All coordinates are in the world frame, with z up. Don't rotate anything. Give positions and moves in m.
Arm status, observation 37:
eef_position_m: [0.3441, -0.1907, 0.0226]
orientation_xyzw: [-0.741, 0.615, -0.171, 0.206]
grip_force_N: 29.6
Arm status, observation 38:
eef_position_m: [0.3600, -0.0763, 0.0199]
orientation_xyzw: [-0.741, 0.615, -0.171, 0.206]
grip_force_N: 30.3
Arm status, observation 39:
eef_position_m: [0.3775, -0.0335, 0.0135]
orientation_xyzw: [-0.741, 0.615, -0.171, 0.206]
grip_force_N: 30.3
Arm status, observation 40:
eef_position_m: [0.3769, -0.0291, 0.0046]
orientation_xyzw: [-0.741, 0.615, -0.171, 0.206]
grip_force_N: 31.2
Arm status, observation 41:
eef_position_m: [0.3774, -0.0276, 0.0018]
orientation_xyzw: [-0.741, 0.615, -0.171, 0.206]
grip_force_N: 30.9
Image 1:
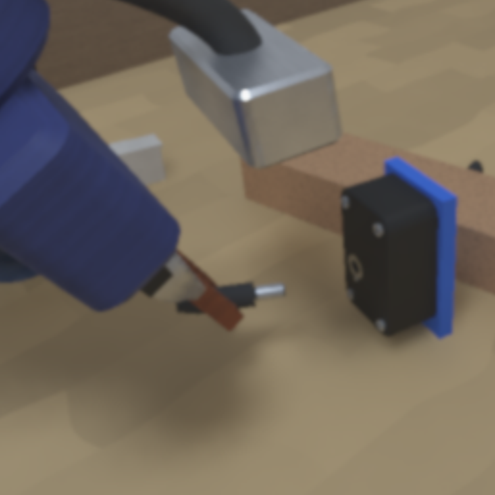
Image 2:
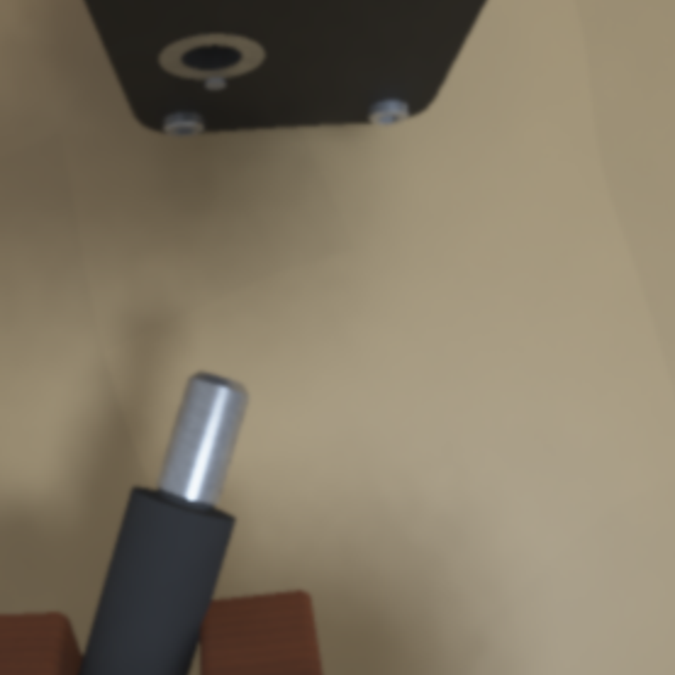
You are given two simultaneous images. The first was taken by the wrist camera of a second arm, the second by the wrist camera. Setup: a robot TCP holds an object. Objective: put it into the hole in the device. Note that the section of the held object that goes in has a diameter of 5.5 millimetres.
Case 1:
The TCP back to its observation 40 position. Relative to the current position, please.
[-0.0005, -0.0015, 0.0028]
